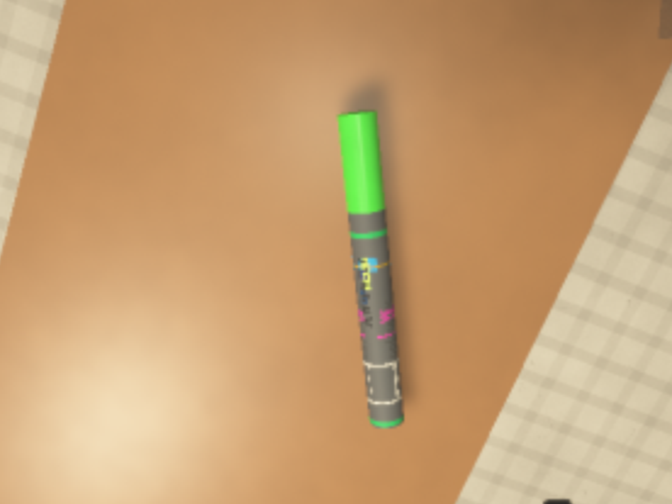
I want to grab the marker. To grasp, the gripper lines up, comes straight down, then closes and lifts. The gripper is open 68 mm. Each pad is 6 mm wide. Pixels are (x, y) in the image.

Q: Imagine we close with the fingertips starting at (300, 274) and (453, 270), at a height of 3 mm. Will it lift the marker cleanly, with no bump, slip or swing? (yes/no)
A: yes
